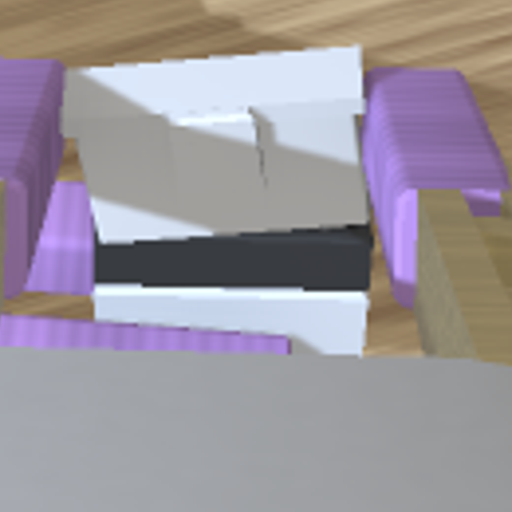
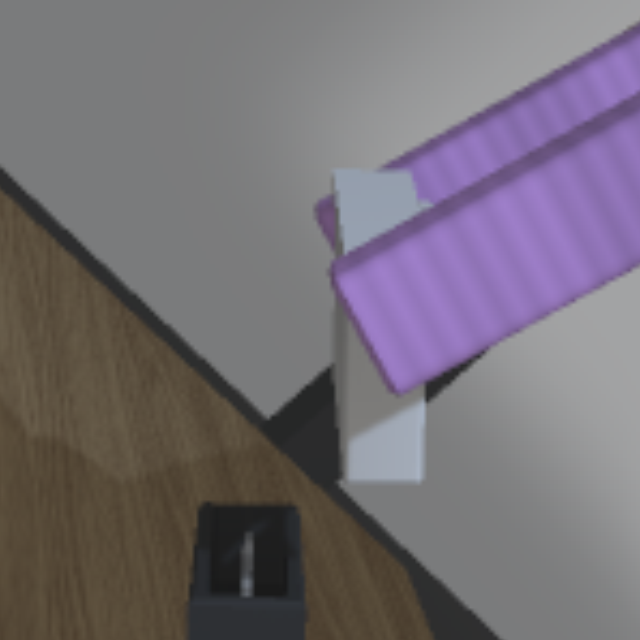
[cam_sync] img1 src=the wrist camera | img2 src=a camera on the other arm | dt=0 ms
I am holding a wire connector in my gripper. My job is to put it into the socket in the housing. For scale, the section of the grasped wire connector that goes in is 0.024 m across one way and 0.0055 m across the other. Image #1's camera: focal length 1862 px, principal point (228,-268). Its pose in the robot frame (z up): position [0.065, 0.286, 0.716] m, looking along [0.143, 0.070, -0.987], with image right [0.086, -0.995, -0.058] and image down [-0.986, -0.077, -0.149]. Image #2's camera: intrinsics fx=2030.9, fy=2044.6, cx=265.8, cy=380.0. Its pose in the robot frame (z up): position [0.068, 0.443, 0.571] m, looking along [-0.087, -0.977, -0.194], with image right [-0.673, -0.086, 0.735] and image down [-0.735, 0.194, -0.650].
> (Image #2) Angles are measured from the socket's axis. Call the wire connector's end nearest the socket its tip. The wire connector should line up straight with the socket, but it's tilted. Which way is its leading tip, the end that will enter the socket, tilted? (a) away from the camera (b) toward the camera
a
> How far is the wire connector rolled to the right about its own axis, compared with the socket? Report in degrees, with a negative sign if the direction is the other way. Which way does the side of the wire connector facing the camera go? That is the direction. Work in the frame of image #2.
0
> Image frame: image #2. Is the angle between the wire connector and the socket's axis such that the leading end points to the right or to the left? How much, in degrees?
0 degrees
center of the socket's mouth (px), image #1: (233,203)
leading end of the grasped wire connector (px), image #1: (234,211)
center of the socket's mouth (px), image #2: (248,547)
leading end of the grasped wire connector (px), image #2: (374,423)
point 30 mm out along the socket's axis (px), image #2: (256,147)
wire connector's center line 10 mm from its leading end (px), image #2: (377,294)
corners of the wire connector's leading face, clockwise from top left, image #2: (332,369), (400,369), (422,486), (343,485)
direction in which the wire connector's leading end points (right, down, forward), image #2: [-0.01, 0.94, 0.34]
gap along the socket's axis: 0.0098 m
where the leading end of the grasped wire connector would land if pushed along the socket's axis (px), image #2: (369,550)
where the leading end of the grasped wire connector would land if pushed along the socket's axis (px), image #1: (231,282)
